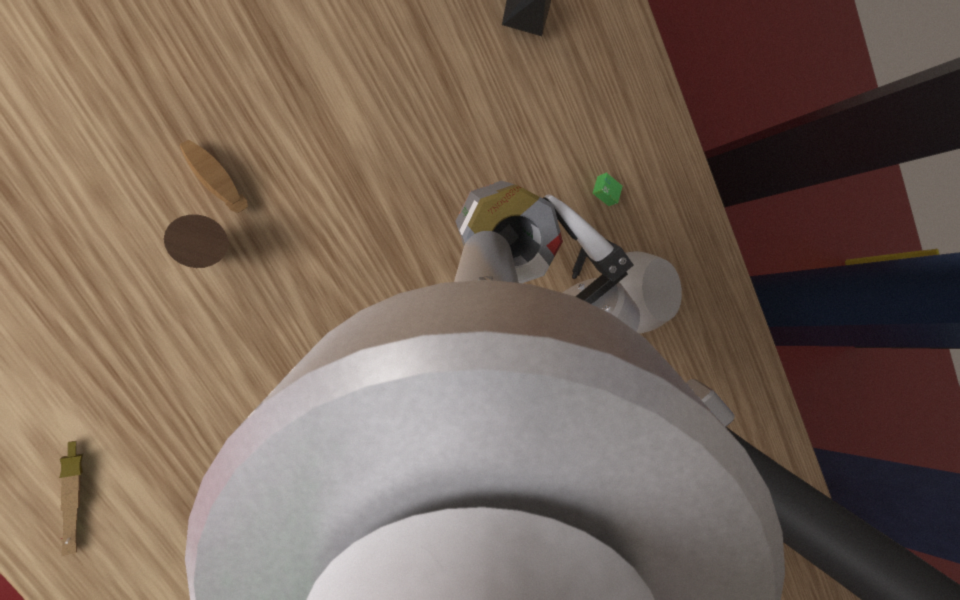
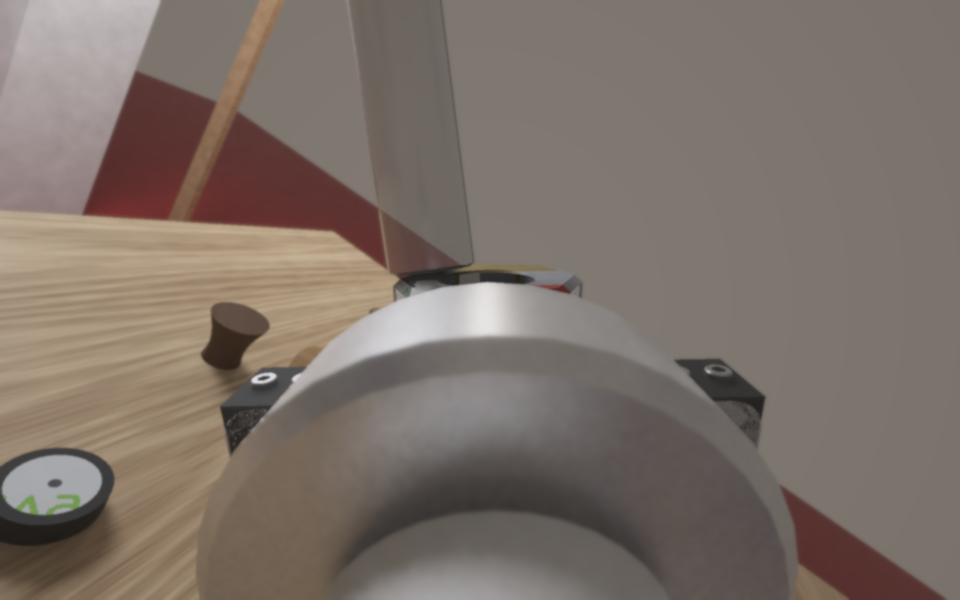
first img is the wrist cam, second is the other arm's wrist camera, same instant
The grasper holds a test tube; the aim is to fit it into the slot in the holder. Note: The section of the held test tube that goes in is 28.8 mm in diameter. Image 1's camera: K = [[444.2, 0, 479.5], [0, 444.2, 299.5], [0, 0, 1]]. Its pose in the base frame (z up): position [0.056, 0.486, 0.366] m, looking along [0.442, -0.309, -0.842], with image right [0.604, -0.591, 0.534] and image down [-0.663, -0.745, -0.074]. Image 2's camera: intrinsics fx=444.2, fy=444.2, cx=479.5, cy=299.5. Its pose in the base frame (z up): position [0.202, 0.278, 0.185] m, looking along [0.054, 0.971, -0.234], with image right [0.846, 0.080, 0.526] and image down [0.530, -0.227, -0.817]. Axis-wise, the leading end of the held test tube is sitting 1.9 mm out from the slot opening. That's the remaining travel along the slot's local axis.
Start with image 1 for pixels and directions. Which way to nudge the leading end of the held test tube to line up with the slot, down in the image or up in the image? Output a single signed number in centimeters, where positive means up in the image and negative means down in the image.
+0.73
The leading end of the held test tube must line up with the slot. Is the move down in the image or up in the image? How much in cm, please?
Up, 0.73 cm
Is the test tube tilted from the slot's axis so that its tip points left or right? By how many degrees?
Right, 7.6°
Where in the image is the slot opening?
[516, 241]
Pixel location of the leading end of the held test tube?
[486, 254]
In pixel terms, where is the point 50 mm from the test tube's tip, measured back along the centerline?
[486, 276]
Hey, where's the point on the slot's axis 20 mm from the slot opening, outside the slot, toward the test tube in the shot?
[523, 247]
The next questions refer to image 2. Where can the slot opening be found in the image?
[487, 277]
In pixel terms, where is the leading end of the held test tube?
[432, 270]
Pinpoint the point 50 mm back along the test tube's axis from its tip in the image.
[410, 113]
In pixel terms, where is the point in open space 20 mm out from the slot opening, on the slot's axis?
[486, 213]
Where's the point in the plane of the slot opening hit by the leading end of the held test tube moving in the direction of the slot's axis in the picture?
[432, 275]
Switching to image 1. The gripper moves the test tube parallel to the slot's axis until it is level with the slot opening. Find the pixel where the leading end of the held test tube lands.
[486, 254]
